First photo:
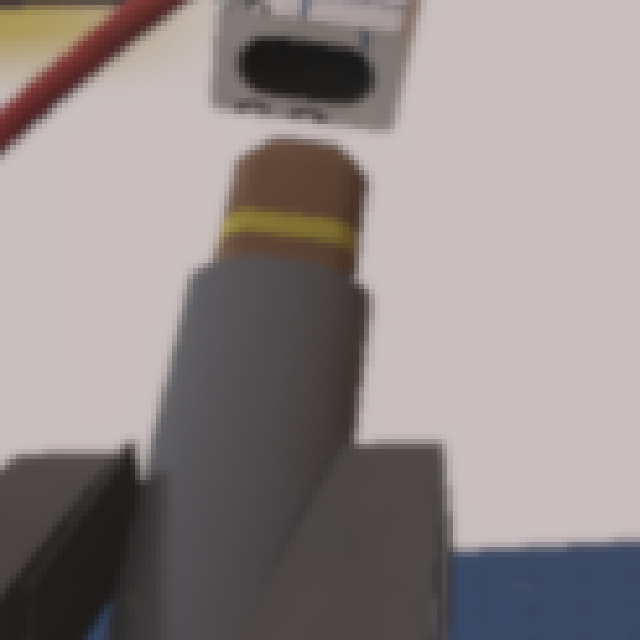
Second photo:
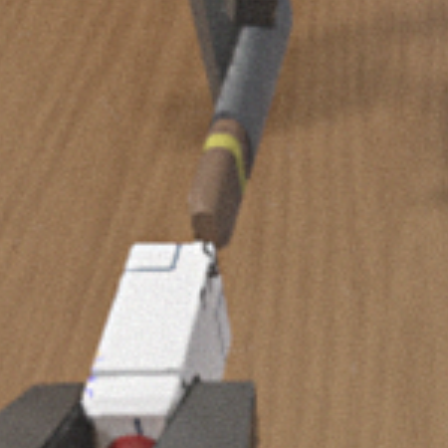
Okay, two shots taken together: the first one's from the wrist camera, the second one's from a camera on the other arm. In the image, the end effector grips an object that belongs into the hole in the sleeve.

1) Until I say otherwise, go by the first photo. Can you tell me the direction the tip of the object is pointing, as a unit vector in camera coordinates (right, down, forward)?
[-0.09, -0.52, 0.85]

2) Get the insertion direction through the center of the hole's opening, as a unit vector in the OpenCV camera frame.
[-0.05, -0.51, 0.86]

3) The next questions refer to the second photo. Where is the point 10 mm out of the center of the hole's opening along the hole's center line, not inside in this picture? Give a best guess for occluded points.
[198, 237]

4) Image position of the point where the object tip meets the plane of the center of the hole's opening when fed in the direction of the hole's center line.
[185, 305]

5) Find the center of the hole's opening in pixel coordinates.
[182, 294]

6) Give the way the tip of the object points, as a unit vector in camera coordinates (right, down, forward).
[0.01, 0.55, -0.83]

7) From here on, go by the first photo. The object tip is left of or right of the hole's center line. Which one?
right

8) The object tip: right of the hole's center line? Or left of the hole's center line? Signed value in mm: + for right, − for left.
1.6

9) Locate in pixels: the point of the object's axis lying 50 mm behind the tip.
[226, 603]

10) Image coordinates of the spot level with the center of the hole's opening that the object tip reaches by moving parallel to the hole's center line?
[328, 74]

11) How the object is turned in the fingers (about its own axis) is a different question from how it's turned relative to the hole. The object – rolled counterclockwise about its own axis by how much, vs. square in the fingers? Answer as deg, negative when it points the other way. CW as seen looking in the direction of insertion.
-14

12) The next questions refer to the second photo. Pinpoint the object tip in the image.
[205, 233]

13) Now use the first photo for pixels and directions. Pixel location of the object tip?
[305, 155]

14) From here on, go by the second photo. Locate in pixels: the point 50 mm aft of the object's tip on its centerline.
[267, 32]

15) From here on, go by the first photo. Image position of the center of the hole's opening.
[306, 70]

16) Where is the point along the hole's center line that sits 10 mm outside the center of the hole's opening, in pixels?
[287, 133]

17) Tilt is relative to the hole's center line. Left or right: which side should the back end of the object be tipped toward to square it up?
Left

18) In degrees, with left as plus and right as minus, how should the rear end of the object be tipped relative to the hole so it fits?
+3°

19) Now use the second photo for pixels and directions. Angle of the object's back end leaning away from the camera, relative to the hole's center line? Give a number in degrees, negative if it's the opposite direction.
3

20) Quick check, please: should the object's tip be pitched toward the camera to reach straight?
No

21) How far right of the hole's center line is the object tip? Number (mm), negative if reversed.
0.6

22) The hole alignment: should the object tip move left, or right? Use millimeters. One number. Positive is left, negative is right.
0.6

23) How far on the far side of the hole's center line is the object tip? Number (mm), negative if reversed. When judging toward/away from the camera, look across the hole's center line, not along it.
1.5

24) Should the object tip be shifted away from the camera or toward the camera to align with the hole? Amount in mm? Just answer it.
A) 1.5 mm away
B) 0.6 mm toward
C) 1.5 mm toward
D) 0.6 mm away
C
